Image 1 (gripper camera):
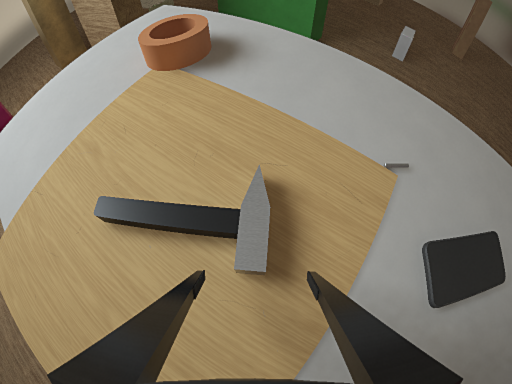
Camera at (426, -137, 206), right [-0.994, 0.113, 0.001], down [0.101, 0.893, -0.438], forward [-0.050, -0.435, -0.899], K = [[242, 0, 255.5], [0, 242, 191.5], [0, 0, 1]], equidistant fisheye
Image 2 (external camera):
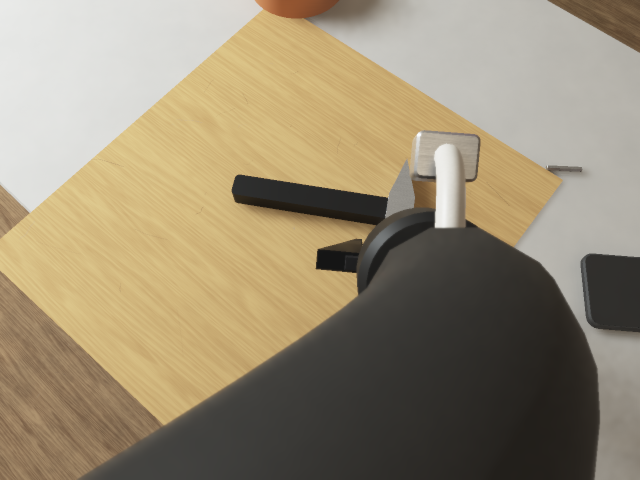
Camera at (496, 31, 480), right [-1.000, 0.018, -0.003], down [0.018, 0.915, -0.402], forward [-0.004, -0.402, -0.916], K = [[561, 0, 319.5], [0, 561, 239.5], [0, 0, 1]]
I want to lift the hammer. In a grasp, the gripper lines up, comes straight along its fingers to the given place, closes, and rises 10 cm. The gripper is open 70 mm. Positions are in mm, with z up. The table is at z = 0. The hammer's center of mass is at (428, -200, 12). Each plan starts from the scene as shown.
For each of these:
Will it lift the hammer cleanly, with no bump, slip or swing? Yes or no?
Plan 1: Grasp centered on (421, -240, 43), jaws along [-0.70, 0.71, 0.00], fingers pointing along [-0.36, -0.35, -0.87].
No
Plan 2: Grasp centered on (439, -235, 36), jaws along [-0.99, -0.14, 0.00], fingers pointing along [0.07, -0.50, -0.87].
No
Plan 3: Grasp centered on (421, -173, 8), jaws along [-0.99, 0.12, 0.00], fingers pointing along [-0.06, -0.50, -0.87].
Yes
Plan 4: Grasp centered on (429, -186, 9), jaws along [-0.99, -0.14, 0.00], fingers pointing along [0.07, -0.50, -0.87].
Yes
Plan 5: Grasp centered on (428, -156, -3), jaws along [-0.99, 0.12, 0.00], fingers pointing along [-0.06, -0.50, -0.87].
No
